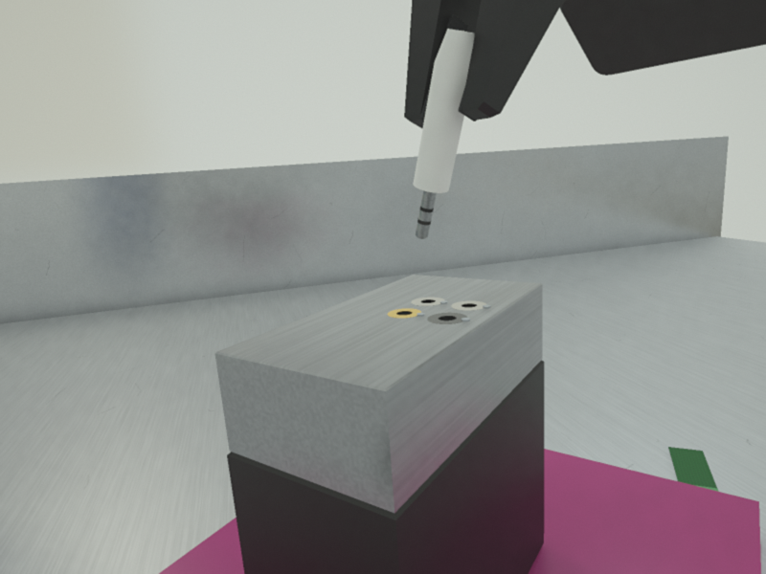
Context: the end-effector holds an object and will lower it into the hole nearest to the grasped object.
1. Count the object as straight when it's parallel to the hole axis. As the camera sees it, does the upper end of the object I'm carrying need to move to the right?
No
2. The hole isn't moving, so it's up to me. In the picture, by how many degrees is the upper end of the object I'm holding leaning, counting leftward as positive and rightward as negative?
-13°
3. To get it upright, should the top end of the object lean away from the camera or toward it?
away
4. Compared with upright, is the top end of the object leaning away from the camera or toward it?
toward
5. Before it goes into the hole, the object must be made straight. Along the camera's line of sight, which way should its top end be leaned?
Away from the camera
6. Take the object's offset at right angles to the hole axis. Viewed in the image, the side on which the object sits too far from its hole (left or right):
Left
